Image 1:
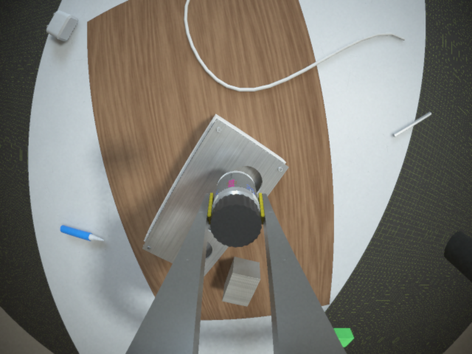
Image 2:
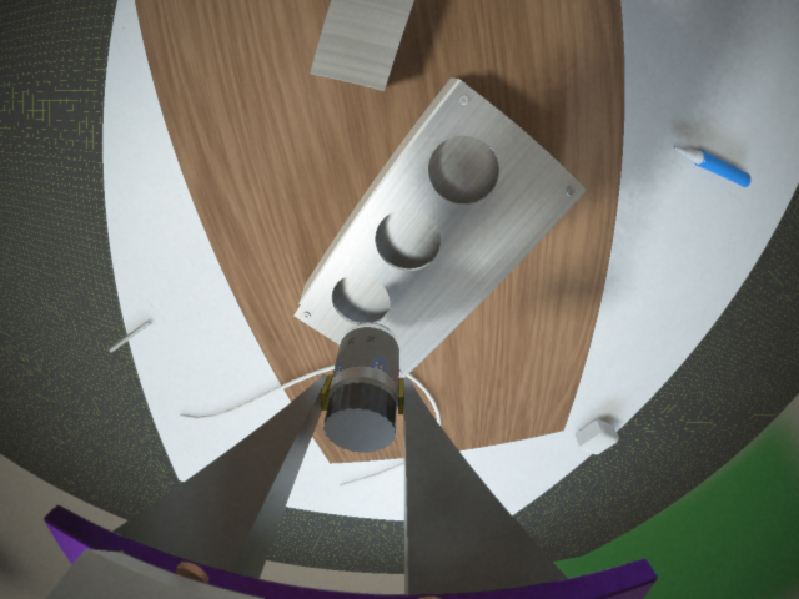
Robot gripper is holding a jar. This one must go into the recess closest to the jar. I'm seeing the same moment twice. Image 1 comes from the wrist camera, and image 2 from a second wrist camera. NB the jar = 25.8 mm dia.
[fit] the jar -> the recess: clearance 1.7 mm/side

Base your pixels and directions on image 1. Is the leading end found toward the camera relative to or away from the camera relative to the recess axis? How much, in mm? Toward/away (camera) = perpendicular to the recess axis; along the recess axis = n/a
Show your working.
Image 1: leading end at (236,187), recess at (244,183)
Image 2: leading end at (370,343), recess at (360,301)
Let g be the gap along the axis, d the offset away from image 1's camera, and s the offset to the right in image 1
s ≈ -7.1 mm
In image 1 it looks 0.9 mm out along the axis: 0.39 g + 0.92 d + 0.05 s = 0.9
In image 2 it looks 15.7 mm out along the axis: 0.55 g - 0.67 d + 0.51 s = 15.7
Solving: g = 24.3 mm, d = -8.9 mm
Answer: 8.9 mm toward
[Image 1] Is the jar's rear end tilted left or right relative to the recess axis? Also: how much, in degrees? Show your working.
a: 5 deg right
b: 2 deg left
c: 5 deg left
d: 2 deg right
Leading end at (236,187)
30 mm back along its center line: (236,208)
If it were straight, that would be at (241,208)
The difference has a component of 5.1 px left
At about 1.81 px/mm, that's 5.1 / 1.81 = 2.8 mm
Its rear end leans asin(2.8 / 30) = 5° that way, so its leading end points right
Answer: c
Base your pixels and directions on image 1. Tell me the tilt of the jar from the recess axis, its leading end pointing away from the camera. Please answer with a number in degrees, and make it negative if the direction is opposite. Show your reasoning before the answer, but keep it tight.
If it were straight, the jar would be seen about 23° from end-on
It's seen about 22° from end-on
Its rear end leans 23 - 22 = 1° toward the camera, so its leading end points away from the camera
Answer: 1
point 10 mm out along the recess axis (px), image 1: (246,188)
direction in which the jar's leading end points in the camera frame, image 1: [0.00, -0.33, 0.94]
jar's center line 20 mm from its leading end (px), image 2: (366,374)
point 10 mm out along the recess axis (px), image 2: (355,312)
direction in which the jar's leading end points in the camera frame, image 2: [0.01, -0.51, 0.86]
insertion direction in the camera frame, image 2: [0.11, -0.50, 0.86]
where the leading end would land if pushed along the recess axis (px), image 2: (379,314)
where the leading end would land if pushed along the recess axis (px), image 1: (232,176)
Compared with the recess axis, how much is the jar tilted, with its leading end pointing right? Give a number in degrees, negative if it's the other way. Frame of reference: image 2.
-6
